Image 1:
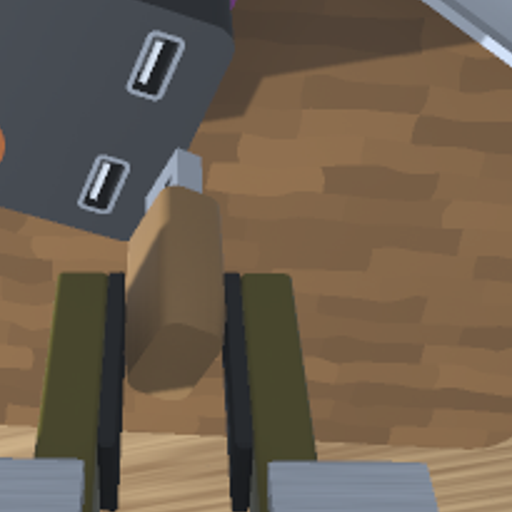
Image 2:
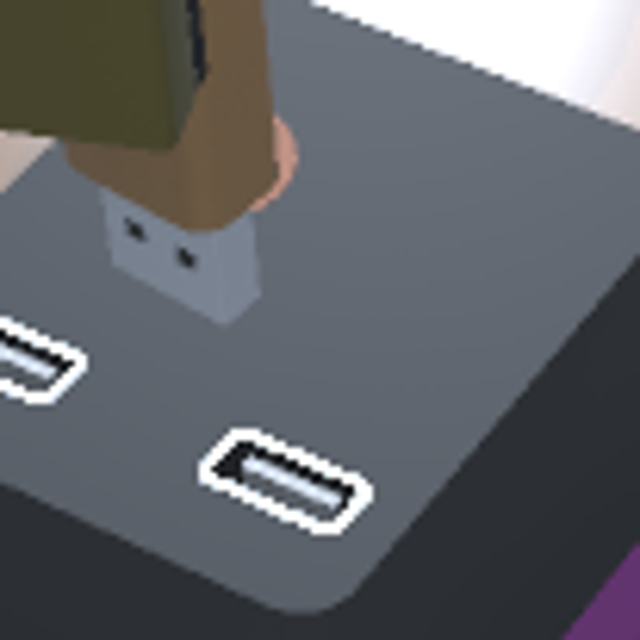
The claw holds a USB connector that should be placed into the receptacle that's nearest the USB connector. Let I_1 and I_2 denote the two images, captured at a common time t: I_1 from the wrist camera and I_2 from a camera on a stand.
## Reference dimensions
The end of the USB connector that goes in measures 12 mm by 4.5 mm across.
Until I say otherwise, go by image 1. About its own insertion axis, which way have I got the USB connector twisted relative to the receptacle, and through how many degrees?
Clockwise, through 6 degrees.

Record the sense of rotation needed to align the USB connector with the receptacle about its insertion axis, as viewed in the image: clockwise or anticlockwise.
anticlockwise

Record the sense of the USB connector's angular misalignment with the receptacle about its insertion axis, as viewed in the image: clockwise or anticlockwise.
clockwise

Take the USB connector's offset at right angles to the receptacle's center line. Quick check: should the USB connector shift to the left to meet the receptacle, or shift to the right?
It should shift to the left.

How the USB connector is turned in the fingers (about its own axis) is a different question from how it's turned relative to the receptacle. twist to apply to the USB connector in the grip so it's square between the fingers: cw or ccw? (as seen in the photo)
ccw

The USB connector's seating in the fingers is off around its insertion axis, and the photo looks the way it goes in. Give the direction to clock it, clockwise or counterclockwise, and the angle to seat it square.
counterclockwise, 26°

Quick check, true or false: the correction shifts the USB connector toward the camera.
True
